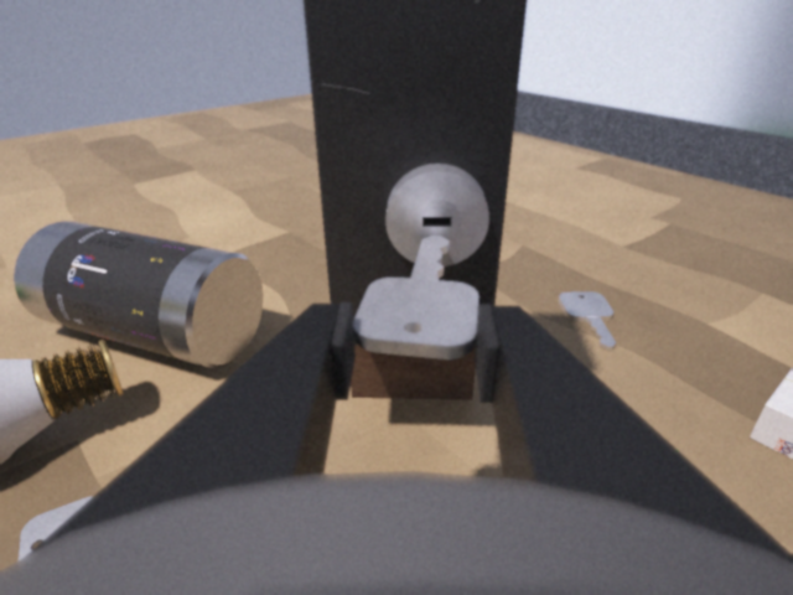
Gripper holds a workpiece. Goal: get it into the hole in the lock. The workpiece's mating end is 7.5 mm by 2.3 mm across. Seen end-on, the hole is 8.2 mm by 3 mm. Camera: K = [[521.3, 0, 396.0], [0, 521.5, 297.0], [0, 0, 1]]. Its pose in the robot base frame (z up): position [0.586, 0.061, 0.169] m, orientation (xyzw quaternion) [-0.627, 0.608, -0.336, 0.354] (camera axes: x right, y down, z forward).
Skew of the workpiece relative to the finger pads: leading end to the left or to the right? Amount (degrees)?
Right, 8°
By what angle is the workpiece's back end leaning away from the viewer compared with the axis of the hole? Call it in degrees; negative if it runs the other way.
-1
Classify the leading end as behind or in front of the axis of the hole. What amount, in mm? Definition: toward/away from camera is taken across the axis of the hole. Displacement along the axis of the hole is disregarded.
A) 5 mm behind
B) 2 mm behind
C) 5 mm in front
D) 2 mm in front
A
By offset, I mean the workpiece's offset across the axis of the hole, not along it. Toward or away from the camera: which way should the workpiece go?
Toward the camera
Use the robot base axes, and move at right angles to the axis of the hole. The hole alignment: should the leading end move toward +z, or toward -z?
+z
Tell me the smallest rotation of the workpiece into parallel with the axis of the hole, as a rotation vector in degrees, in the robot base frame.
[0, 0, 8]
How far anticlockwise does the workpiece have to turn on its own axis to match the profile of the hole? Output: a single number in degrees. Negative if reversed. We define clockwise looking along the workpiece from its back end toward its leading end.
0
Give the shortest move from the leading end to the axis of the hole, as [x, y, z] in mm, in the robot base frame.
[0.0, 0.0, 4.8]
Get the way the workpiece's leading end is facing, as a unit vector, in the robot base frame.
[0.99, -0.13, 0.00]
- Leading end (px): [436, 239]
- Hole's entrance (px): [437, 221]
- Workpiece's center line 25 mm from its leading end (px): [426, 282]
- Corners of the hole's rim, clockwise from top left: [422, 216], [452, 216], [451, 226], [422, 226]
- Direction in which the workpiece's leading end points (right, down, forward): [0.17, -0.51, 0.84]
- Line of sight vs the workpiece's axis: 25°
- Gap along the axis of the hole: 1 mm
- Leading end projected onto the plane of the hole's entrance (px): [436, 237]
